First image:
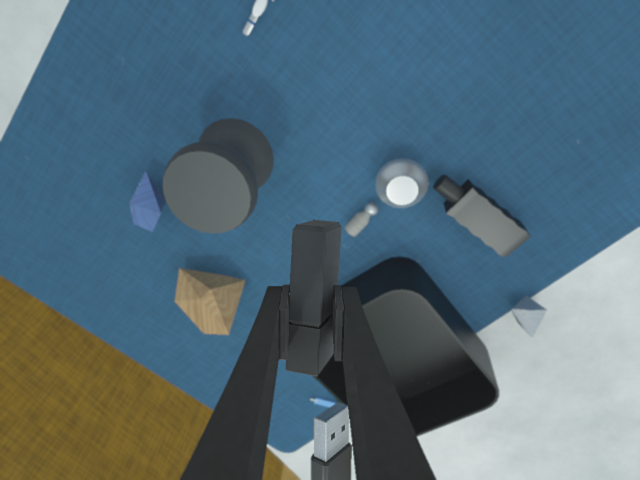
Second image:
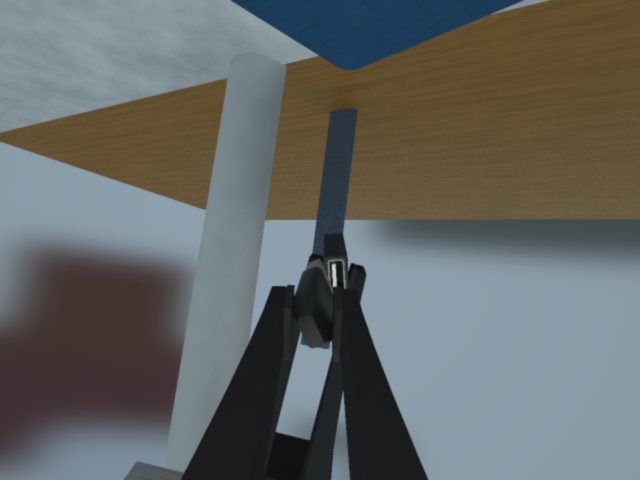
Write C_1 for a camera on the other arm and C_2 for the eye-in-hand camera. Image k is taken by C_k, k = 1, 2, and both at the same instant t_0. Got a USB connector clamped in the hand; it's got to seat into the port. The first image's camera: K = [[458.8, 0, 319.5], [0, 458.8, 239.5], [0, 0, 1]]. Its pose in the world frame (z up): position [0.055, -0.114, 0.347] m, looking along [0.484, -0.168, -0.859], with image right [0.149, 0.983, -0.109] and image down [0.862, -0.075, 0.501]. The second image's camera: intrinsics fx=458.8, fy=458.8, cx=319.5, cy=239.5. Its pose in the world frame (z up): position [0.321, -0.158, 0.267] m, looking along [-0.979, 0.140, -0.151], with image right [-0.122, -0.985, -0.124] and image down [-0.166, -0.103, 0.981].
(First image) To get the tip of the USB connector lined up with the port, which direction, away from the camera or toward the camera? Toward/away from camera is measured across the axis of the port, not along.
Toward
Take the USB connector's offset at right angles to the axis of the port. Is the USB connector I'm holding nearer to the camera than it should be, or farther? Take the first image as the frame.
It's farther than it should be.
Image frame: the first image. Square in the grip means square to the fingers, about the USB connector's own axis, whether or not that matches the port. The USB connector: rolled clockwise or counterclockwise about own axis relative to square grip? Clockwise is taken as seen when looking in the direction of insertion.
Counterclockwise
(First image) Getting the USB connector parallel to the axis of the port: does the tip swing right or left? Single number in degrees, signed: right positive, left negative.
3
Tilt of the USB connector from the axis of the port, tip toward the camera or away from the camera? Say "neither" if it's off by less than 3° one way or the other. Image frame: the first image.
neither
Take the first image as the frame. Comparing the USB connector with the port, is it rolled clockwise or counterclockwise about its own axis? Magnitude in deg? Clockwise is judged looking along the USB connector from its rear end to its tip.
Counterclockwise, 20°
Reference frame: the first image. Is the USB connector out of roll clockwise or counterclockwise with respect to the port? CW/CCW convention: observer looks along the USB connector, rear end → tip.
Counterclockwise
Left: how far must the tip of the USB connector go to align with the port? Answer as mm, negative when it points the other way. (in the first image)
7.1
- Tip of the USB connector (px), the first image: [332, 411]
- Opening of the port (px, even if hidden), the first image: [310, 362]
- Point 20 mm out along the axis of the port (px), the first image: [306, 428]
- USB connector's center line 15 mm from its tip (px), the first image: [331, 459]
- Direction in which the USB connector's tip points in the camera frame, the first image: [0.00, -0.99, -0.13]
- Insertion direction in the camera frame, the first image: [0.06, -0.99, -0.14]
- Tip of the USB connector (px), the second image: [320, 276]
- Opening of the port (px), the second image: [336, 276]
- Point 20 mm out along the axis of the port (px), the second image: [338, 295]
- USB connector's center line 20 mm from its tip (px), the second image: [316, 297]
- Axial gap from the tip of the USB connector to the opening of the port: 16.5 mm
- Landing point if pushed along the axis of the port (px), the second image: [320, 262]
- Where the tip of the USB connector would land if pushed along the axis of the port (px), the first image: [335, 358]
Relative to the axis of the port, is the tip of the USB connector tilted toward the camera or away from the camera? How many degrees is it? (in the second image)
0°
